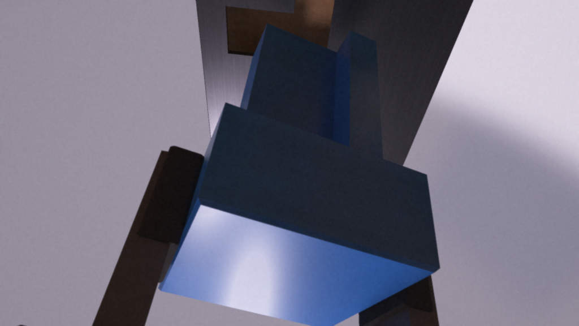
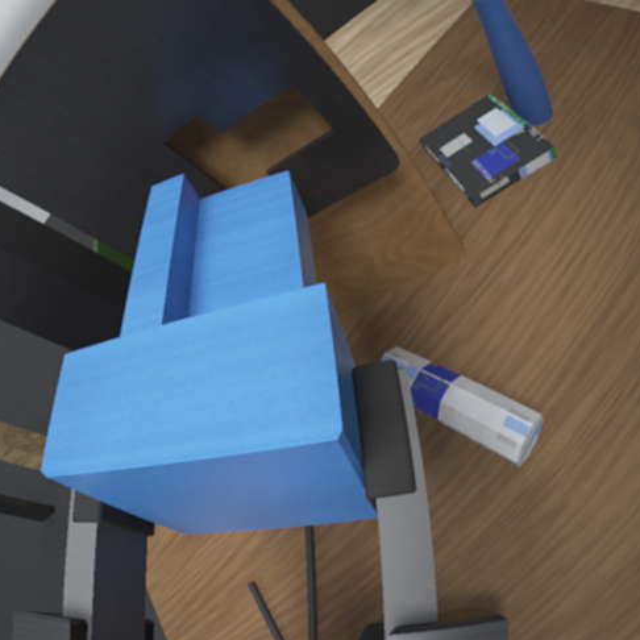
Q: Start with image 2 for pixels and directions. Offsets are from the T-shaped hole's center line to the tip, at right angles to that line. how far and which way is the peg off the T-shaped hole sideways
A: 8.8 mm left
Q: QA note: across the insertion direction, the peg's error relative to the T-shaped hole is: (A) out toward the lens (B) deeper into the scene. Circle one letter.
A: B
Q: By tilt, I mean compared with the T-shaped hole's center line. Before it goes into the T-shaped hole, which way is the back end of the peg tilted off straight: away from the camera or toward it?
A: The back end is tilted 3° toward the camera.
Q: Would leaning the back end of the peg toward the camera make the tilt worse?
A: Yes
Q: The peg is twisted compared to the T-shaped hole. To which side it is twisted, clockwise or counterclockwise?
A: Clockwise
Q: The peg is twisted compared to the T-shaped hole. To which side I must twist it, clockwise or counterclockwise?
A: Counterclockwise
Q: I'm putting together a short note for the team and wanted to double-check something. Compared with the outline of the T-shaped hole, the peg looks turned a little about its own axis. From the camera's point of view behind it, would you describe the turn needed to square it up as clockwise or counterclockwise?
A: Counterclockwise
